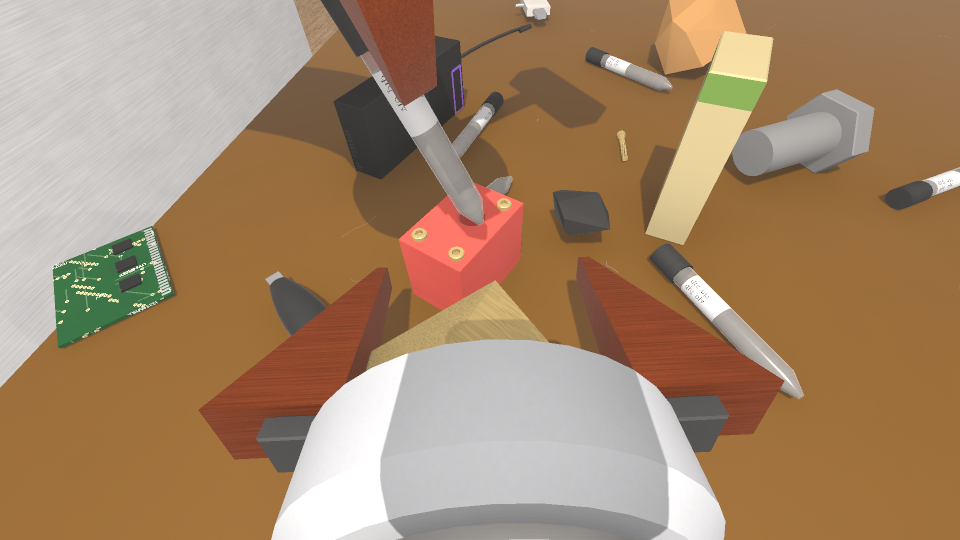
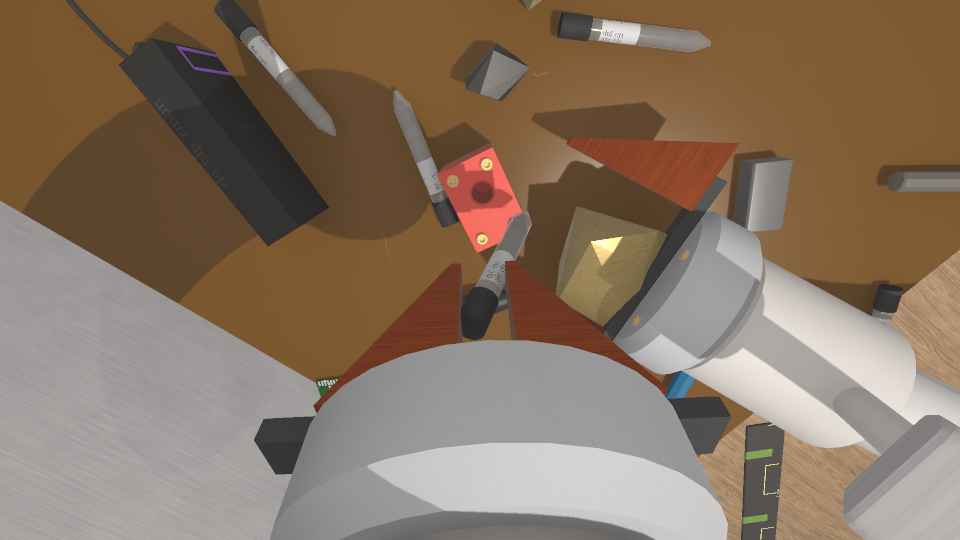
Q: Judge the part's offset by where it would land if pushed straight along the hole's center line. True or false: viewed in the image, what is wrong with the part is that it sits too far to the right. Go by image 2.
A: True

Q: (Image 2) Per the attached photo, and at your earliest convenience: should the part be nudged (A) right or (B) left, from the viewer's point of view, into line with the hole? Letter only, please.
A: B

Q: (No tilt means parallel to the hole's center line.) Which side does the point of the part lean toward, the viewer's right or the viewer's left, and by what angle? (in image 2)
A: The viewer's right, 19°

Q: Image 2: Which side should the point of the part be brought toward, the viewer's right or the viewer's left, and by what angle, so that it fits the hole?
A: The viewer's left, 19°

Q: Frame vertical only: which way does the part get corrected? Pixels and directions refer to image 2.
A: Toward the top

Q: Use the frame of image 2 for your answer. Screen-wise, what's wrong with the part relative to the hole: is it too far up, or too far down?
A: It's too far down on the screen.

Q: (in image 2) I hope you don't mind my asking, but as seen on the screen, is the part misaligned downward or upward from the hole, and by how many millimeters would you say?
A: Downward, 6.0 mm

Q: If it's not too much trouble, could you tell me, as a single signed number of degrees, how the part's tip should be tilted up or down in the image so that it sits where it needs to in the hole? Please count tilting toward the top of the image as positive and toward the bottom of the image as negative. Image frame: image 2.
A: -17°
